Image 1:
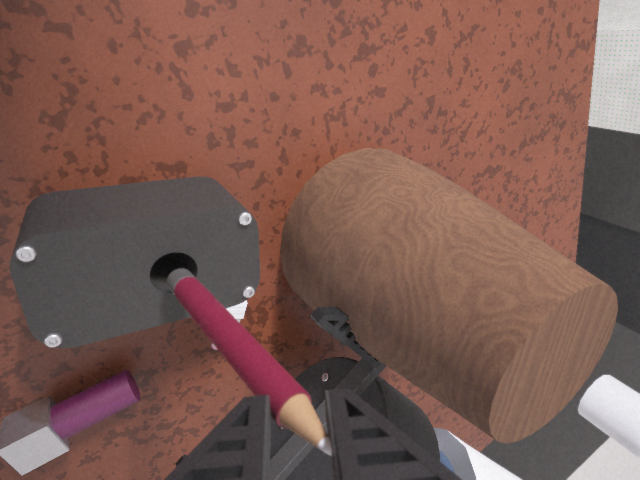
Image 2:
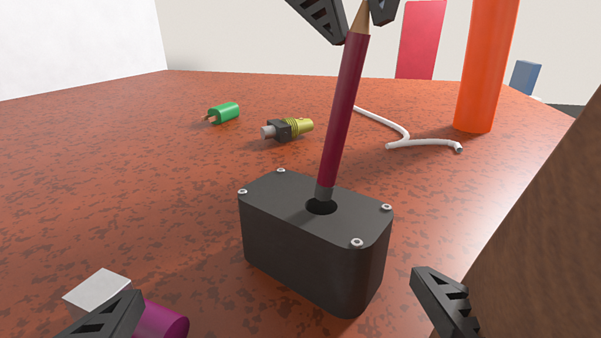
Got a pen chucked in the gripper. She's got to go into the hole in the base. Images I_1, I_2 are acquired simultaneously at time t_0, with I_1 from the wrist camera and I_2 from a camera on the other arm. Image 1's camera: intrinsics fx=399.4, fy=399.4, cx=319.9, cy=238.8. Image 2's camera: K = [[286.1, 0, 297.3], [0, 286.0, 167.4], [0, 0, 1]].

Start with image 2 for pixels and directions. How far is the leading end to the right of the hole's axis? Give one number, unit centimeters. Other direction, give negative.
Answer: 0.05
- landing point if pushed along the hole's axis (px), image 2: (322, 206)
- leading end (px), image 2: (322, 197)
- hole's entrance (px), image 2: (321, 205)
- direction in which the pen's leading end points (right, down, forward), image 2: [-0.14, 0.87, 0.47]
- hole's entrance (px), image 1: (174, 273)
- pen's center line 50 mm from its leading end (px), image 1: (241, 349)
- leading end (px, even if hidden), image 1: (178, 279)
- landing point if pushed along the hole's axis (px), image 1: (176, 272)
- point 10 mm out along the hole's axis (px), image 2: (321, 188)
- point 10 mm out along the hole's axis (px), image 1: (179, 286)

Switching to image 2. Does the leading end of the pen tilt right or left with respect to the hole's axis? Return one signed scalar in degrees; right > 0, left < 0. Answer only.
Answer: -8.5

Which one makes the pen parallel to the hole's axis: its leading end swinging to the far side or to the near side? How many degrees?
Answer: near side, 1.2 deg
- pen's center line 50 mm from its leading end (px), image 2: (344, 100)
